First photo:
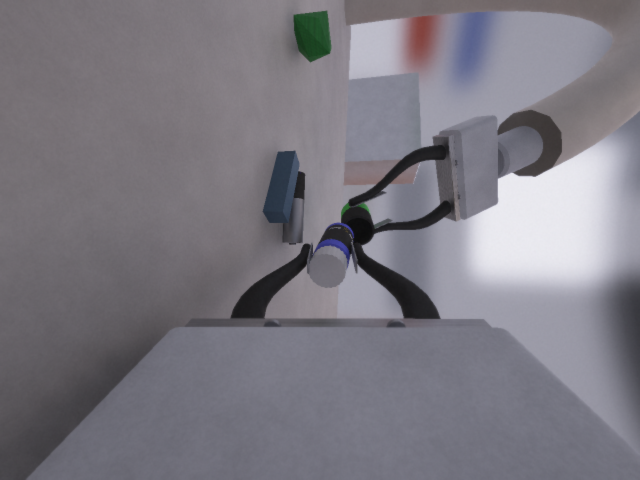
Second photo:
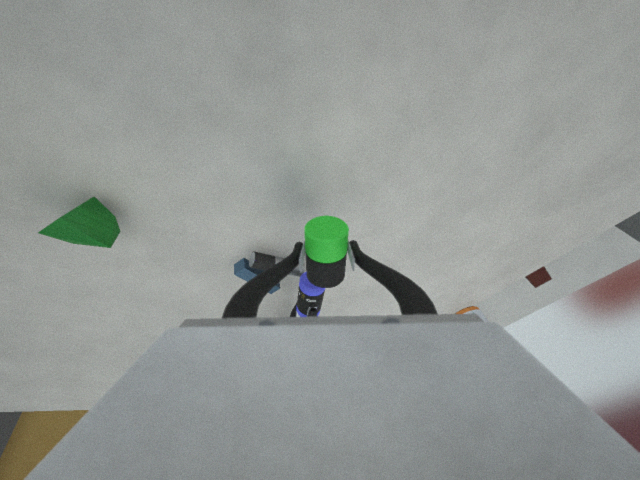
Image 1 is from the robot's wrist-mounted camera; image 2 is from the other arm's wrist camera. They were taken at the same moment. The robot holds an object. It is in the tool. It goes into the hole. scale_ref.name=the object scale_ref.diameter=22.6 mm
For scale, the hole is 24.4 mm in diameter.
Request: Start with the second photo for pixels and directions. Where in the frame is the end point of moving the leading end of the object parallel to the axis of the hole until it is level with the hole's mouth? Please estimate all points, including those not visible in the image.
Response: [312, 261]
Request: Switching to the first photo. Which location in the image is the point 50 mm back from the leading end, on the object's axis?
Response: [329, 264]
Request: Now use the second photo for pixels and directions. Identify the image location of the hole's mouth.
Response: [325, 273]
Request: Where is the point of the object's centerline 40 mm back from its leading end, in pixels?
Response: [308, 306]
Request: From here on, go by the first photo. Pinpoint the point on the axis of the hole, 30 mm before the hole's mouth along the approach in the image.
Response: [360, 248]
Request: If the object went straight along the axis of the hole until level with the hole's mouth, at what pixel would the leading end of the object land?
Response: [339, 225]
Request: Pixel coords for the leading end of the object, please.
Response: [339, 236]
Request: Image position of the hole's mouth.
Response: [357, 231]
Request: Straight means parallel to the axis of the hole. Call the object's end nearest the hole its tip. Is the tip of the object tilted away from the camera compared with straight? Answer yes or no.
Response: yes
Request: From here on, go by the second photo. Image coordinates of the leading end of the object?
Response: [313, 279]
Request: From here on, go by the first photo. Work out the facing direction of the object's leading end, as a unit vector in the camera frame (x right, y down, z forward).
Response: [0.19, -0.36, 0.91]
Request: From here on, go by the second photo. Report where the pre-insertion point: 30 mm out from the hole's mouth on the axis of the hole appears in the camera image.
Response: [325, 300]
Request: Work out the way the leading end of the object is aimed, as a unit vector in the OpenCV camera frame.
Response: [0.11, -0.71, -0.69]
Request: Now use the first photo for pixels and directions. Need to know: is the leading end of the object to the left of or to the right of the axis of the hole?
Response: left
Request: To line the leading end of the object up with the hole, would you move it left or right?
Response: right
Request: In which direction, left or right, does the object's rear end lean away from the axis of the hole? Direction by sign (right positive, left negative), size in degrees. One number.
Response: -6
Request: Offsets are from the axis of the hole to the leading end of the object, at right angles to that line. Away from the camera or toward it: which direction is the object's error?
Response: Toward the camera.
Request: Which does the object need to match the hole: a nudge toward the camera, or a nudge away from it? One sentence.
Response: It needs a nudge away from the camera.
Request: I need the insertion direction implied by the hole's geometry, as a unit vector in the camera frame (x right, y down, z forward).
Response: [0.07, -0.44, 0.89]
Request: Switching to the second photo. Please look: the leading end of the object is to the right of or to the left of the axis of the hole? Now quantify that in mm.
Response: left, 10 mm
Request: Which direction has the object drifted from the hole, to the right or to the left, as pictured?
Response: It has drifted to the left.
